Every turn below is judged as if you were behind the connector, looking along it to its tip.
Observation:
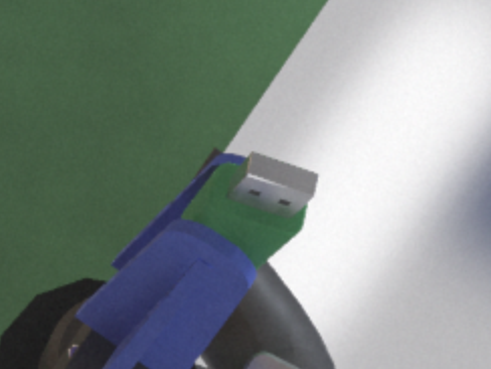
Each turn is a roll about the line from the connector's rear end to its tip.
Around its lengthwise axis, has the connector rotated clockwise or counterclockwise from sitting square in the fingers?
Clockwise
